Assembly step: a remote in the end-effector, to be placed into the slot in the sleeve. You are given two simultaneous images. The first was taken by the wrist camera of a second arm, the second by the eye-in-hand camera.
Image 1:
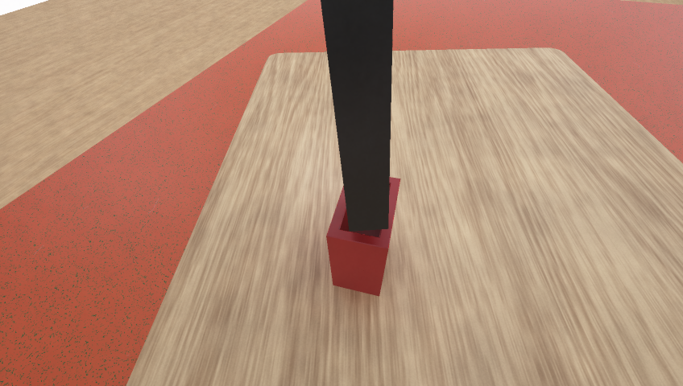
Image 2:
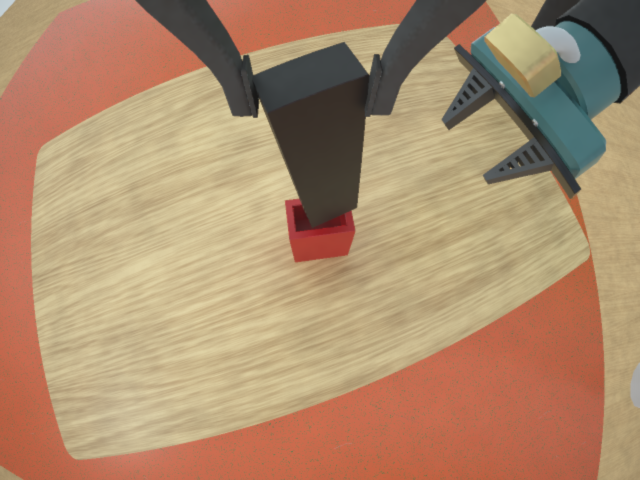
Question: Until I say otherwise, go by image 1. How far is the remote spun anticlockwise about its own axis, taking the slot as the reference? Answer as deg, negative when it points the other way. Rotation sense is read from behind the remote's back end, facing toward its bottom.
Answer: 15.3

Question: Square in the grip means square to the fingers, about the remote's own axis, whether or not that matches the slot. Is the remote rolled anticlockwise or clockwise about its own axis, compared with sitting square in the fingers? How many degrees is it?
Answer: Anticlockwise, 22.9°

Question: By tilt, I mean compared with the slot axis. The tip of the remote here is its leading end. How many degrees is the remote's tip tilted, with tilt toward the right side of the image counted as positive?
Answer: 4.5°

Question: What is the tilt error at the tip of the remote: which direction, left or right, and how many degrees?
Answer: Right, 4.5°

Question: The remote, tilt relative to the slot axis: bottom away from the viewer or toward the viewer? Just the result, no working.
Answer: Toward

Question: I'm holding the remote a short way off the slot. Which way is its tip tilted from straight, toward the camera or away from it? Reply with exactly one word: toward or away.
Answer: toward

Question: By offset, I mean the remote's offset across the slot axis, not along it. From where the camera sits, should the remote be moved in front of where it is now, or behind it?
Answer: behind

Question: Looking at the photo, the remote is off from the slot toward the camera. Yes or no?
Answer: Yes
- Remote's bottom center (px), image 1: (366, 204)
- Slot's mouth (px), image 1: (366, 204)
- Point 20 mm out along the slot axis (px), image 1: (367, 180)
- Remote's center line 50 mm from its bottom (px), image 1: (361, 114)
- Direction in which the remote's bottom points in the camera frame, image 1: [0.10, 0.73, 0.68]
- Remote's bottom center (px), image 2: (329, 206)
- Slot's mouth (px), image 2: (319, 215)
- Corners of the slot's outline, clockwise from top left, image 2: (292, 205), (342, 199), (346, 224), (296, 231)
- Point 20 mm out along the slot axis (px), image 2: (319, 203)
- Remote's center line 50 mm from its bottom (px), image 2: (325, 179)
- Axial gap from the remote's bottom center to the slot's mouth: 9.9 mm
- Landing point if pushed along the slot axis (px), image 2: (329, 212)
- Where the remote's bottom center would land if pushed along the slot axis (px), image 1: (365, 215)

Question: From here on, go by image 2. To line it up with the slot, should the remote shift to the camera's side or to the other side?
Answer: the camera's side

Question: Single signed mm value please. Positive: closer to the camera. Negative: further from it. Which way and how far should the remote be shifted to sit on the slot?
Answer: 2.5
